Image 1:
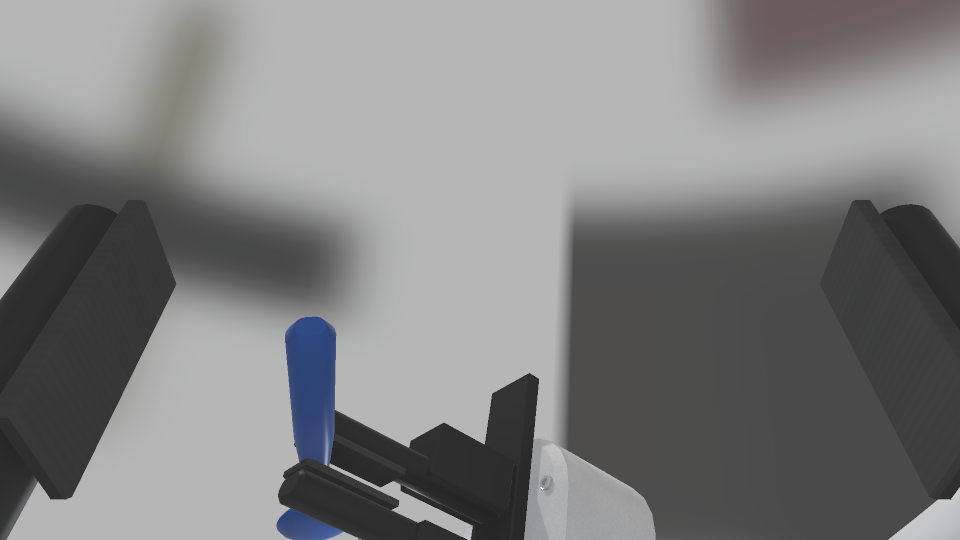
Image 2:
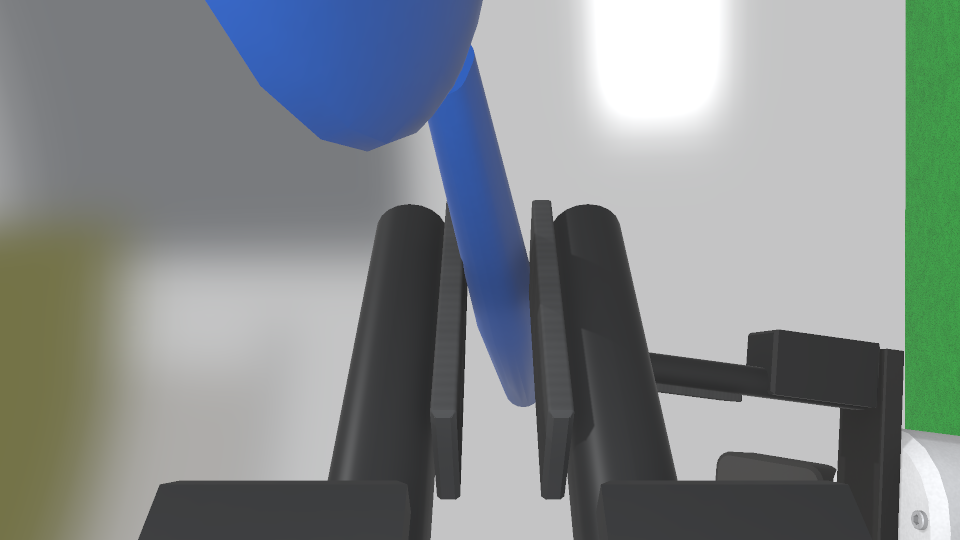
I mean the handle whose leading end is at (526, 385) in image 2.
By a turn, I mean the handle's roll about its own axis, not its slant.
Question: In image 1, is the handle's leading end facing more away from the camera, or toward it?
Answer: toward
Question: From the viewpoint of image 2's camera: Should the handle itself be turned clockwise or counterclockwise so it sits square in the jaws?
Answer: counterclockwise
